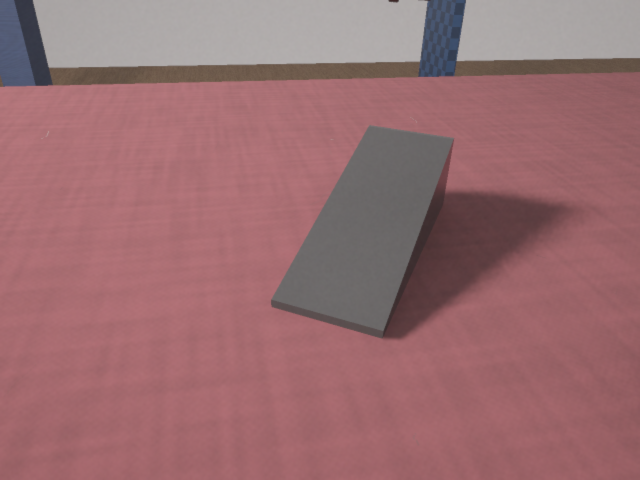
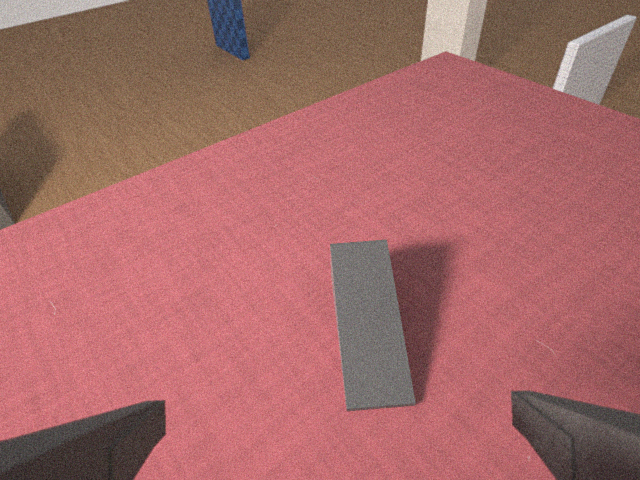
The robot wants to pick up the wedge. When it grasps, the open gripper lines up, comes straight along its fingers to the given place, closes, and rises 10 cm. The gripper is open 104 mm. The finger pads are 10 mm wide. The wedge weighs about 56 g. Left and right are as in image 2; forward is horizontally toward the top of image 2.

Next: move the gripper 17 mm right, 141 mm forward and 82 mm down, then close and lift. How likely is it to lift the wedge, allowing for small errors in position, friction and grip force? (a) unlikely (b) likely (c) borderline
b

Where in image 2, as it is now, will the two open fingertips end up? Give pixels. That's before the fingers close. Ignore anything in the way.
[280, 261] and [437, 255]

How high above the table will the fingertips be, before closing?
18 mm

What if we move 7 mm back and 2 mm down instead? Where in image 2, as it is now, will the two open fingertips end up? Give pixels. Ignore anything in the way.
[162, 441] and [516, 432]

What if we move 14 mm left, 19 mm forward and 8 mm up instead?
[131, 349] and [455, 339]

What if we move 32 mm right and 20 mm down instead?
[278, 441] and [594, 434]

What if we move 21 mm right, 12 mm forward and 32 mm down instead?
[255, 422] and [536, 415]

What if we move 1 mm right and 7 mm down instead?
[177, 425] and [509, 416]

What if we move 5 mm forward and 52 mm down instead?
[206, 462] and [472, 456]
